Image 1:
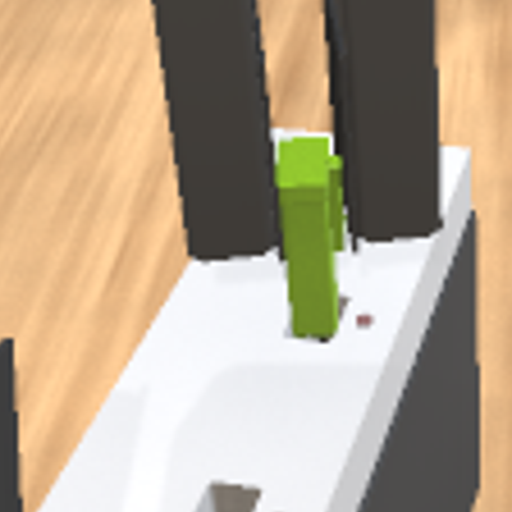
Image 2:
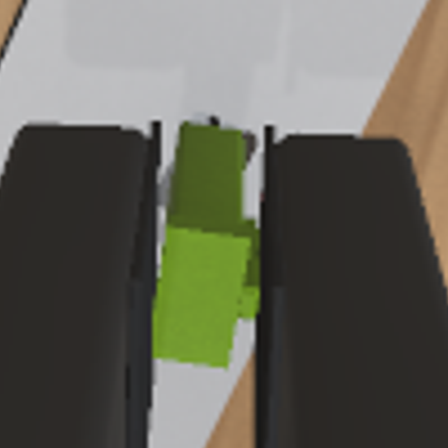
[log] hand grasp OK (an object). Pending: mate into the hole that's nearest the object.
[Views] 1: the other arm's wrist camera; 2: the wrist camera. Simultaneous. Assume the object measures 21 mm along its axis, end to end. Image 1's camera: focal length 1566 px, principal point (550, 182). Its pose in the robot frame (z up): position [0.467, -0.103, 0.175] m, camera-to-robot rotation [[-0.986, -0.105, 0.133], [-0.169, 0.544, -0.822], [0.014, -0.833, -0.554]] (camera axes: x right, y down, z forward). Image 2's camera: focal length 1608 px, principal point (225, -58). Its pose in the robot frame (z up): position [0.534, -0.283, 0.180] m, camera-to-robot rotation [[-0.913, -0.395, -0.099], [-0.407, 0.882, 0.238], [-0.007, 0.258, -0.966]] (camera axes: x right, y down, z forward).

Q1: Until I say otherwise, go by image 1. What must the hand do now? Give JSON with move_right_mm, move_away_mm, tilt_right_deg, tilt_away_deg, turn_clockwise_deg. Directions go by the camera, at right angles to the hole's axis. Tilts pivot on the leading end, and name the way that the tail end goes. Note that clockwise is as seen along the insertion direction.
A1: {"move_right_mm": 0.1, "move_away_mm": 0.1, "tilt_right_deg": 0, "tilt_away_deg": 0, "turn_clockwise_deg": 15}

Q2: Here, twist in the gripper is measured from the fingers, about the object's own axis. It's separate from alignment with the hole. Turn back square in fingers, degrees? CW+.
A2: -7°

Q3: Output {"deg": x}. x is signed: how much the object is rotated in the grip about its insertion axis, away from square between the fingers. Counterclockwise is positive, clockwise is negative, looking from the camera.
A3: {"deg": -7}
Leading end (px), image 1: (315, 316)
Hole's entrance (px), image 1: (316, 316)
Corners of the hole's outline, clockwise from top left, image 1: (304, 291), (351, 296), (329, 343), (281, 337)
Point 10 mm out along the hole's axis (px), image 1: (310, 245)
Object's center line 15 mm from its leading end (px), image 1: (306, 207)
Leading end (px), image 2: (204, 171)
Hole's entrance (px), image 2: (205, 169)
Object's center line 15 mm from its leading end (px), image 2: (200, 257)
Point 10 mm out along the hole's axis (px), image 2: (203, 224)
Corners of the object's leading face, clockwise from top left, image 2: (180, 119), (243, 128), (227, 222), (165, 213)
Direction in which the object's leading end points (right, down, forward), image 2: [0.01, -0.26, 0.97]
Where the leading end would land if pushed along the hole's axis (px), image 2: (204, 170)
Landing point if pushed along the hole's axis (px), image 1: (315, 317)
